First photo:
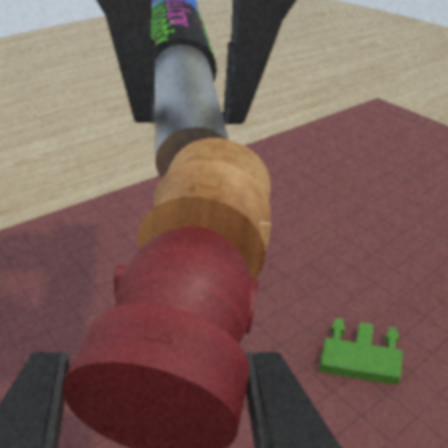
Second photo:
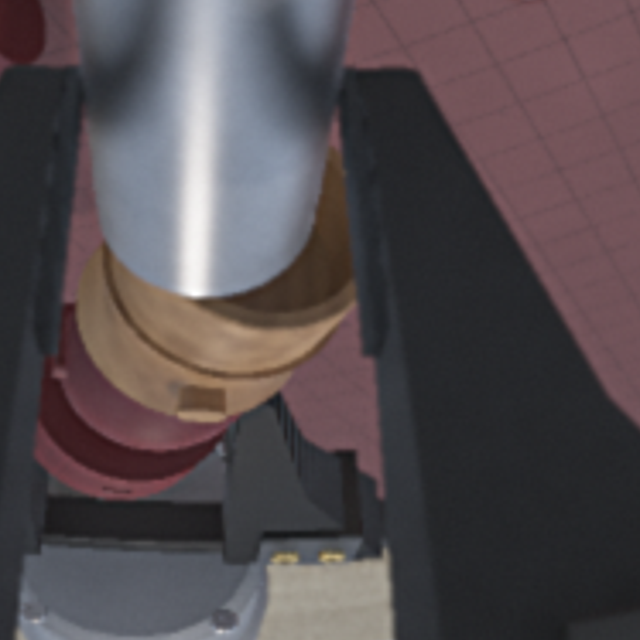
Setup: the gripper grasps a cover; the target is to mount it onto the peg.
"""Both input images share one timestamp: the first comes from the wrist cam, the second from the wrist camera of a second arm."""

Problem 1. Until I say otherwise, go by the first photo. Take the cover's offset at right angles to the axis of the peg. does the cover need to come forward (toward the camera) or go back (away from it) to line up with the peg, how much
forward, 3.3 mm
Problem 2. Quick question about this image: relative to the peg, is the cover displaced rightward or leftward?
It's displaced rightward.
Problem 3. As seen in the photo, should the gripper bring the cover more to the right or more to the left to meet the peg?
It should bring it more to the left.
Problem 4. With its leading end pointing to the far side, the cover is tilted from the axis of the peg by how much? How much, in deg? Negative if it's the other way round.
4
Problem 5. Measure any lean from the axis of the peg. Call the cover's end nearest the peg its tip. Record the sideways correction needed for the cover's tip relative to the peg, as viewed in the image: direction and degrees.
Left, 15°
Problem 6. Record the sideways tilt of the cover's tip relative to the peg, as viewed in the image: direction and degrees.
Right, 15°
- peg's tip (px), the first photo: (194, 161)
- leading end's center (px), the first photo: (219, 183)
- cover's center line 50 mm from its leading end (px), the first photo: (173, 336)
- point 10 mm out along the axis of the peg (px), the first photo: (197, 183)
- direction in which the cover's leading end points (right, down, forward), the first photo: [0.29, -0.52, 0.80]
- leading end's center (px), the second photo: (264, 216)
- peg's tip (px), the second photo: (206, 201)
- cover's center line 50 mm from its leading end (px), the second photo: (143, 376)
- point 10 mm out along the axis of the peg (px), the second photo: (204, 247)
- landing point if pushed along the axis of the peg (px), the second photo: (268, 183)
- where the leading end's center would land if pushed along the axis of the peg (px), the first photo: (216, 167)
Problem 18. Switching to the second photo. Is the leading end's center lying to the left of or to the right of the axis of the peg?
right
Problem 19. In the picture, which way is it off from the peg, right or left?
right
